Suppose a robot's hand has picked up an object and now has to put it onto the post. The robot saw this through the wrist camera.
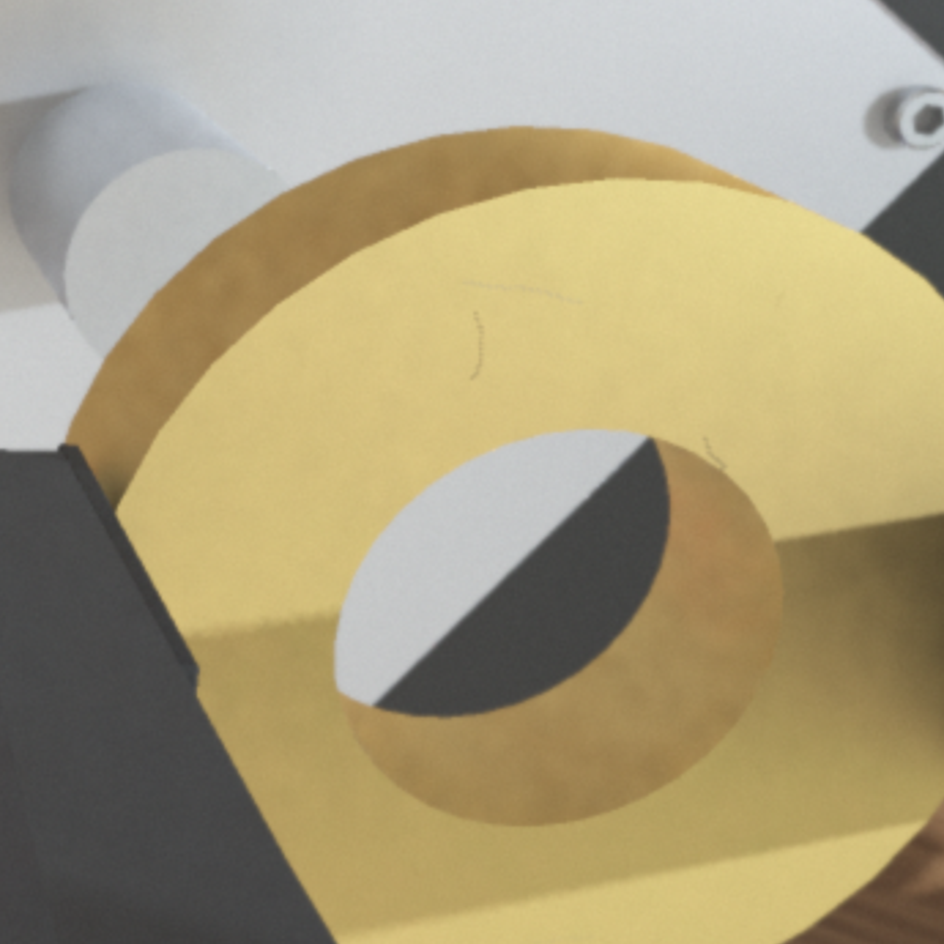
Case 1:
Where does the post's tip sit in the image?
(190, 269)

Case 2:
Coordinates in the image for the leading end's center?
(467, 541)

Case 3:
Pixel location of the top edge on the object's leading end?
(528, 125)

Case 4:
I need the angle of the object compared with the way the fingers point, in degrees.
1

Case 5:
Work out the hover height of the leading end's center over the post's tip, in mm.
47.4

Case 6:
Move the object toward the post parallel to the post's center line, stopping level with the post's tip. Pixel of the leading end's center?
(221, 274)

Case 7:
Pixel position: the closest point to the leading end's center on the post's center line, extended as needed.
(424, 534)

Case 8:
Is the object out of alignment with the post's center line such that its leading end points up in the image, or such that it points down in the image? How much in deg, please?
0 degrees

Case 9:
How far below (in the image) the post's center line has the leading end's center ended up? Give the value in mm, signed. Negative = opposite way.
0.4

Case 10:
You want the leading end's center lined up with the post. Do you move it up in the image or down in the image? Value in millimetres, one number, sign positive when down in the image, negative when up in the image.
-0.4

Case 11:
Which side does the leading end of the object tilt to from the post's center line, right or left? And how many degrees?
1 degree left

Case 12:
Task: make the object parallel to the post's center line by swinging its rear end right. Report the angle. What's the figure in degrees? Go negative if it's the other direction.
-1

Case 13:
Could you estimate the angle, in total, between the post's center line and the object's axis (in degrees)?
1
